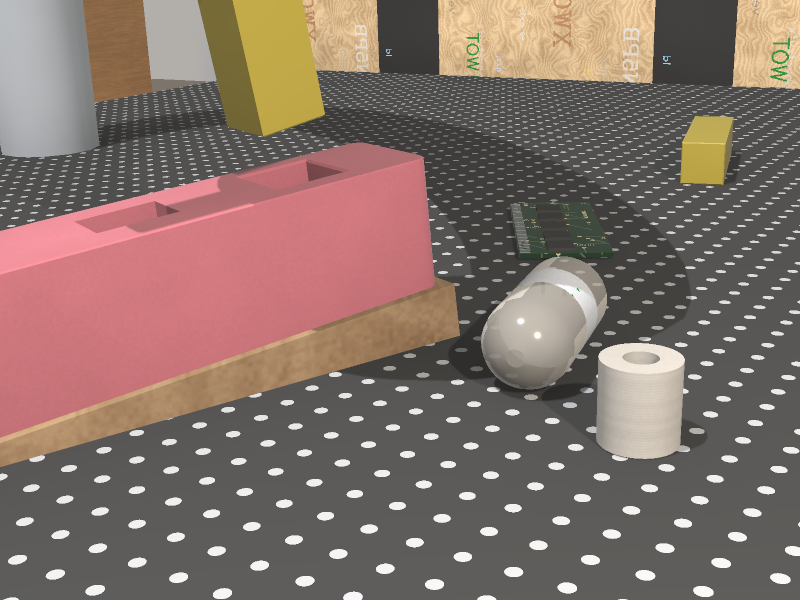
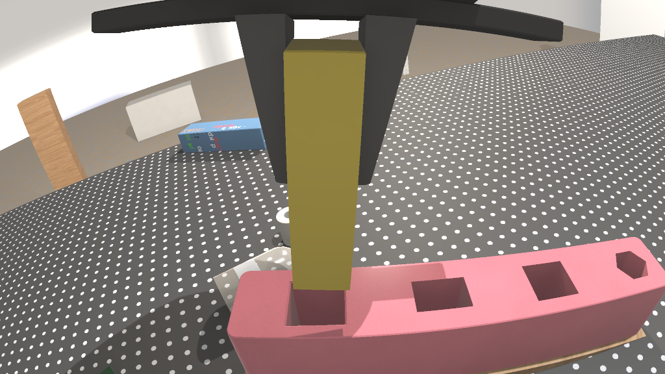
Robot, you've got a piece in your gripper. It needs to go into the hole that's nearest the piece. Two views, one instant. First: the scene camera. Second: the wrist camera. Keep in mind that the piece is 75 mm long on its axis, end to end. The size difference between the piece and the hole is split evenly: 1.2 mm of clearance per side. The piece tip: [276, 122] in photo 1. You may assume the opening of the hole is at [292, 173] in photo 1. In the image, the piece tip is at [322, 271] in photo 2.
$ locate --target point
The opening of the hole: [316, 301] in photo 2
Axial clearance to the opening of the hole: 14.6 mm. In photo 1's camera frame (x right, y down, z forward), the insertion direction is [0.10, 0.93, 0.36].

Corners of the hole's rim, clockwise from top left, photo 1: [239, 176], [305, 159], [346, 170], [277, 188]
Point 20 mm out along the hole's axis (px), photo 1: [282, 98]
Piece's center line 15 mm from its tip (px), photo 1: [263, 64]
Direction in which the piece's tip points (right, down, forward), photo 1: [0.17, 0.89, 0.42]
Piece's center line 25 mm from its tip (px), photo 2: [322, 212]
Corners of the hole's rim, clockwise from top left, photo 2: [290, 282], [344, 280], [345, 323], [285, 324]
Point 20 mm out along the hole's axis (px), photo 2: [310, 263]
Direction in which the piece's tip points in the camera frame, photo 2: [-0.02, 0.85, 0.52]
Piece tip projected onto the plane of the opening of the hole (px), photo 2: [325, 298]
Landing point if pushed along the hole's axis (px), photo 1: [283, 177]

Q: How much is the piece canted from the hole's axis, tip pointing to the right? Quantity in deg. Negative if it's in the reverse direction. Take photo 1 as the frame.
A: 4

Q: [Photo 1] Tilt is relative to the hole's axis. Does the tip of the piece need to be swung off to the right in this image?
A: No.

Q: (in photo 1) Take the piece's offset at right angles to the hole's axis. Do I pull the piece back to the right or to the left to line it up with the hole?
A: right

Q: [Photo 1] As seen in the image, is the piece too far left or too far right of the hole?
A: Too far left

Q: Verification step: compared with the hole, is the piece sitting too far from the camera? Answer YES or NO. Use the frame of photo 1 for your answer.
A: NO

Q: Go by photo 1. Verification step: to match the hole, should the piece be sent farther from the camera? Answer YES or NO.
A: YES

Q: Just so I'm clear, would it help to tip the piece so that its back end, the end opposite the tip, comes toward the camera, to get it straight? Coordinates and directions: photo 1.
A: No

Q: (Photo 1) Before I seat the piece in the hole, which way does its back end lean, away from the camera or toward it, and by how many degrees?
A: Toward the camera, by 4 degrees.

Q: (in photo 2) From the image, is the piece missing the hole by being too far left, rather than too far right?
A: No
